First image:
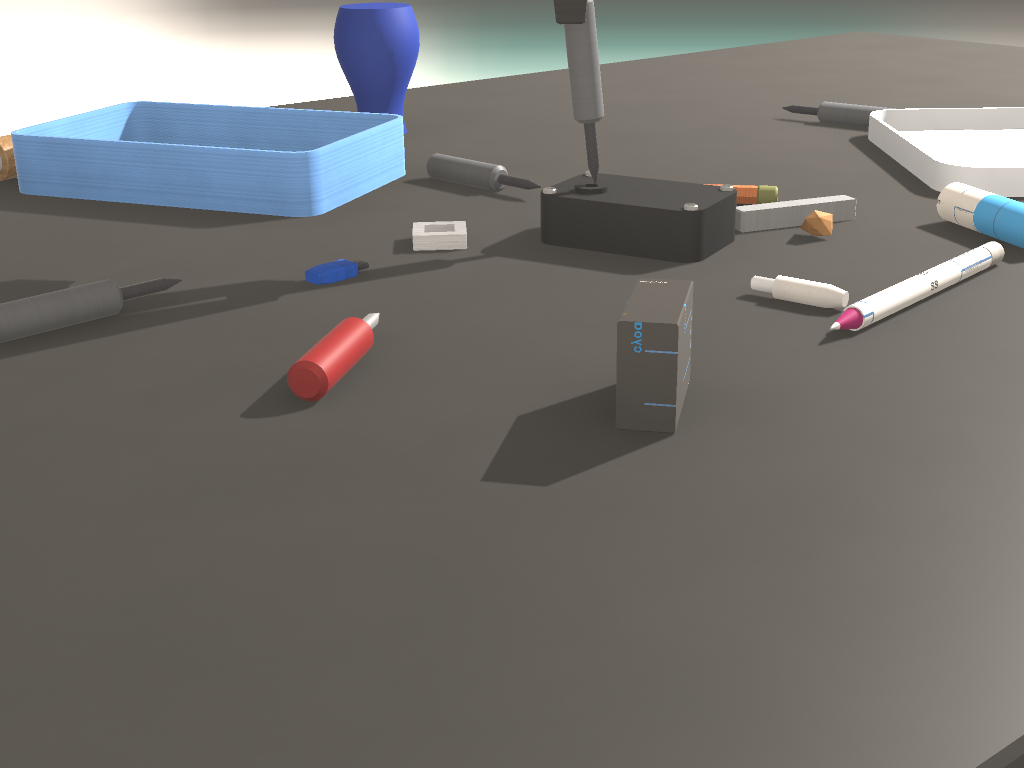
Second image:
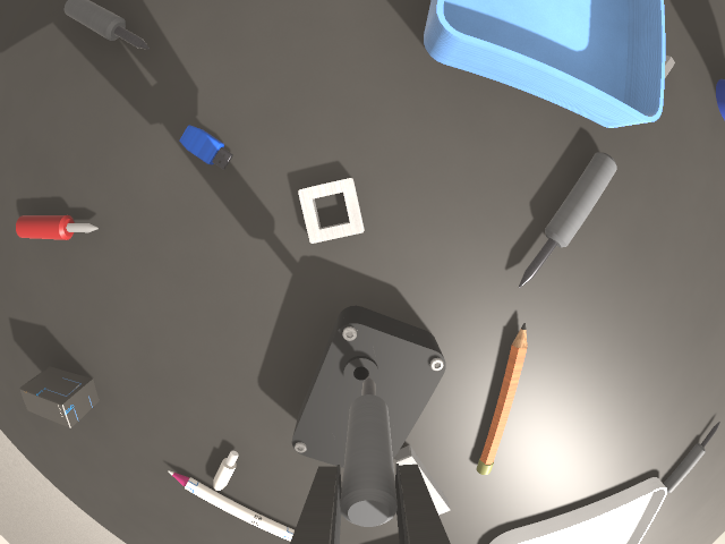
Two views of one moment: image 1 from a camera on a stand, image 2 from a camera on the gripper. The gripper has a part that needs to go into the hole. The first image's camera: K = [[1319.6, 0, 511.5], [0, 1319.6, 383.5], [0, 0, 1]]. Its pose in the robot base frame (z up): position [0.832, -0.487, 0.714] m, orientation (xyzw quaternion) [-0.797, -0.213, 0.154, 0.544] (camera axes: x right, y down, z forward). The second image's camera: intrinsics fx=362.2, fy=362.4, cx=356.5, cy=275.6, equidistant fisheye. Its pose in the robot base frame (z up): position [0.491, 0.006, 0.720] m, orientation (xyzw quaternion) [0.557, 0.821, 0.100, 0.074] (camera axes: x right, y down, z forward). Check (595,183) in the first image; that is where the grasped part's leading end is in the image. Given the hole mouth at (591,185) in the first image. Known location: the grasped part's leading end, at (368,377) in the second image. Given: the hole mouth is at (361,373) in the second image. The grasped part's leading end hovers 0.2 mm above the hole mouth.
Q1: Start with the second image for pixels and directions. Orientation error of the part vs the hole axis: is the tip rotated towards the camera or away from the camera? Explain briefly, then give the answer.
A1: Tip at (368,377)
50 mm back along its center line: (368,442)
If it were straight, that would be at (371,454)
The difference has a component of 11.9 px towards the camera
At about 2.32 px/mm, that's 11.9 / 2.32 = 5.1 mm
Its back end leans asin(5.1 / 50) = 6° that way, so its tip points away from the camera
Answer: away

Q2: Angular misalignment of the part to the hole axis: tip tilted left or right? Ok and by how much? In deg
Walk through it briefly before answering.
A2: Tip at (368,377)
50 mm back along its center line: (368,442)
If it were straight, that would be at (371,454)
The difference has a component of 2.6 px left
At about 3.23 px/mm, that's 2.6 / 3.23 = 0.8 mm
Its back end leans asin(0.8 / 50) = 1° that way, so its tip points right
Answer: 1° right

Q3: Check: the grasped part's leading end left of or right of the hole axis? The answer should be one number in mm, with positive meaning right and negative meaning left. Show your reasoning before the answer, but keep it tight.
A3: Tip at (368,377), hole at (361,373)
Gap along the axis ≈ 0.2 mm
Pushed straight in, it lands at (368,376)
Its miss has a component of 7.6 px right
Scale that way ≈ 2.31 px/mm
Offset = 7.6 / 2.31 = 3.3 mm
Answer: 3.3

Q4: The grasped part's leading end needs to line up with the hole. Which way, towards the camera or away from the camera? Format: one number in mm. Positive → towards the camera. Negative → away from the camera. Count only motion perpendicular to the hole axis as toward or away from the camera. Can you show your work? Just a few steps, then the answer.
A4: The second image: tip at (368,377), hole at (361,373)
The first image: tip at (595,183), hole at (591,185)
Let g be the gap along the axis, d the offset away from the second image's camera, and s the offset to the right in the second image
s ≈ 3.3 mm
In the second image it looks 1.5 mm out along the axis: 0.5 g + 0.87 d - 0.02 s = 1.5
In the first image it looks 0.9 mm out along the axis: 0.98 g - 0.02 d + 0.22 s = 0.9
Solving: g = 0.2 mm, d = 1.7 mm
Answer: 1.7

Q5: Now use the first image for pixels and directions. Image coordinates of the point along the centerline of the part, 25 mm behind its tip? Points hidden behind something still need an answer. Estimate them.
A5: (589,128)

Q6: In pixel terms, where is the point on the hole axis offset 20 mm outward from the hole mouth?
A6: (591,141)

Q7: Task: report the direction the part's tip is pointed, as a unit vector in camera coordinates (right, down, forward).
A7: [0.12, 0.93, 0.36]

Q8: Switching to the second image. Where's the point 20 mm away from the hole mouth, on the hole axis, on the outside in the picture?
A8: (361,399)

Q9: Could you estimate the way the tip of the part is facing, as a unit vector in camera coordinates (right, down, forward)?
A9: [0.03, -0.15, 0.99]

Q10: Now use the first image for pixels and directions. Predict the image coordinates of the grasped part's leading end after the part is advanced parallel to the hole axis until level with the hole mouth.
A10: (595,184)
